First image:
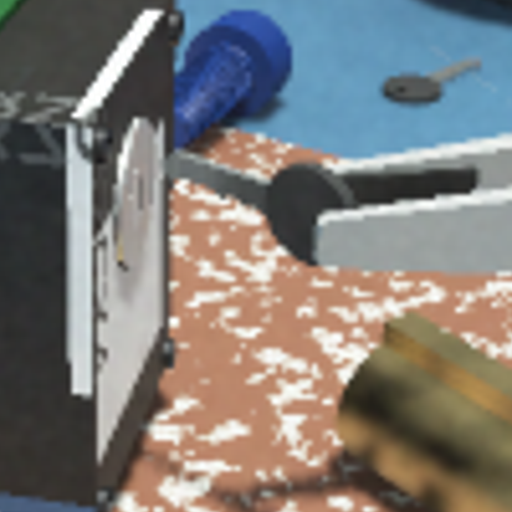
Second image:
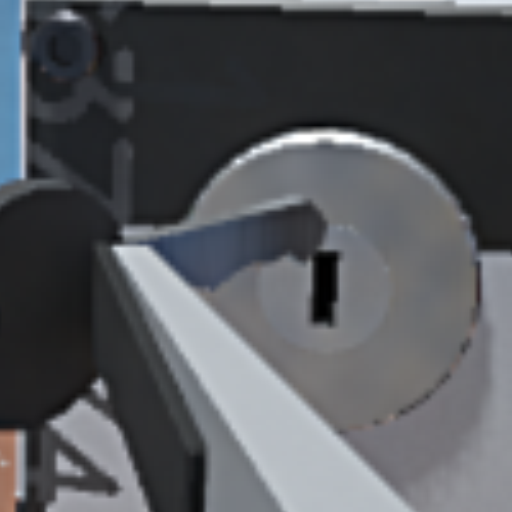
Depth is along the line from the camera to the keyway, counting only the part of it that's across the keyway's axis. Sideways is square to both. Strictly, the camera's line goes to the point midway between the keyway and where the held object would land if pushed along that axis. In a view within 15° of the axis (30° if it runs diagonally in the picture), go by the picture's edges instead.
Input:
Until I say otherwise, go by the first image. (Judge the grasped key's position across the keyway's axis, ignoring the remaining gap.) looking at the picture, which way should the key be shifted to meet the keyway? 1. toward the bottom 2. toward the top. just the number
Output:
1

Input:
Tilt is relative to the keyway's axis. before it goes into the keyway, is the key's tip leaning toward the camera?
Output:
no

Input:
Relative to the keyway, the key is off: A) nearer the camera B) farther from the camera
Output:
A

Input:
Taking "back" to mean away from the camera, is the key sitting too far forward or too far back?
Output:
too far forward

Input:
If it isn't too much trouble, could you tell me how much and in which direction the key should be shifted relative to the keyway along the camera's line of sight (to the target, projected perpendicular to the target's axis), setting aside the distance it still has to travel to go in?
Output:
3.4 mm away from the camera

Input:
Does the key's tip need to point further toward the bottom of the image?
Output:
Yes
